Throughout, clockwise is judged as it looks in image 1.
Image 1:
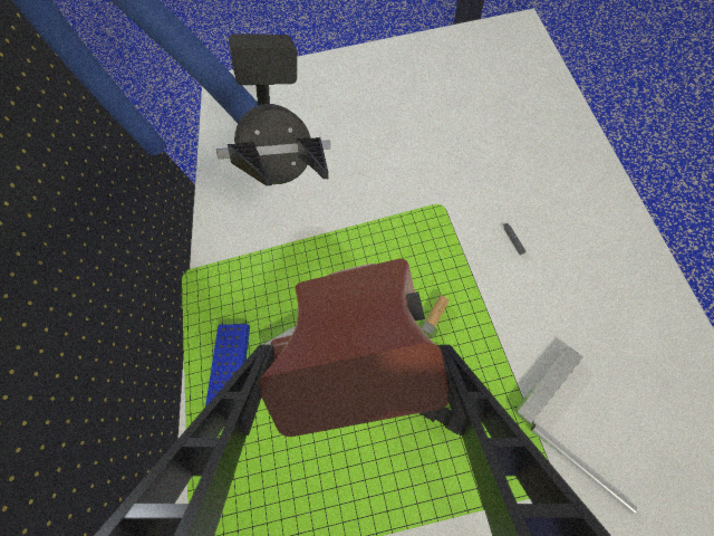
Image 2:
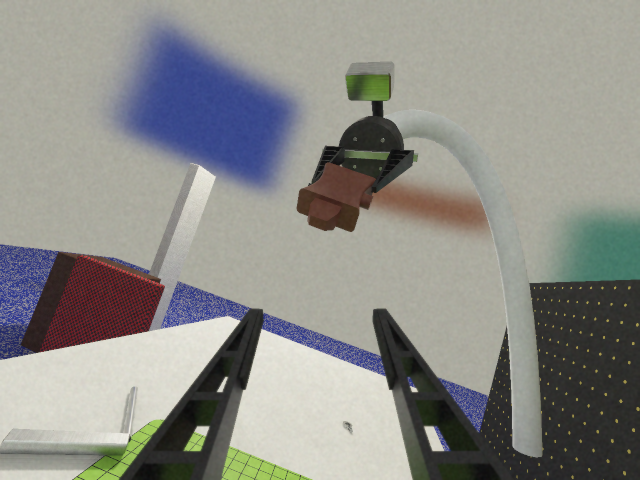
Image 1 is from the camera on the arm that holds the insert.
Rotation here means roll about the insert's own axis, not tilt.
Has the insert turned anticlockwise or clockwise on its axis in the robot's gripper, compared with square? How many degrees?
Anticlockwise, 15°
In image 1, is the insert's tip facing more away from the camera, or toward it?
Away
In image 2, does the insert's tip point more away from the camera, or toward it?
Toward
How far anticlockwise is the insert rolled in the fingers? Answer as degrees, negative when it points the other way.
15
